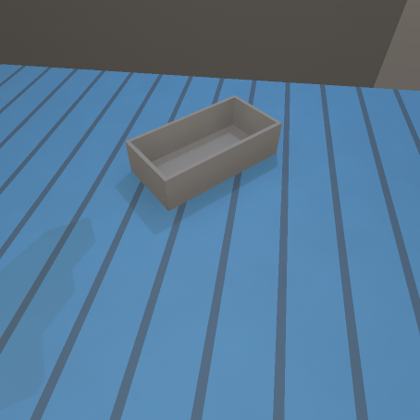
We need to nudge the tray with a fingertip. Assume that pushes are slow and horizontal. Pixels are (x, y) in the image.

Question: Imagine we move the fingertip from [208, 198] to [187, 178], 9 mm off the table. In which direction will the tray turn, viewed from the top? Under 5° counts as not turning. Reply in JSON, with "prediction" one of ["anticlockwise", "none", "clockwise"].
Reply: {"prediction": "clockwise"}
